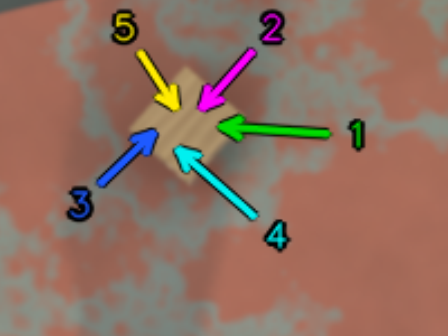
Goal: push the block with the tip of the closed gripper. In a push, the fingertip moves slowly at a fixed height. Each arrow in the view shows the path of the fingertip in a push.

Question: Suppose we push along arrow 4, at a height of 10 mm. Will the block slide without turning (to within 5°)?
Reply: No
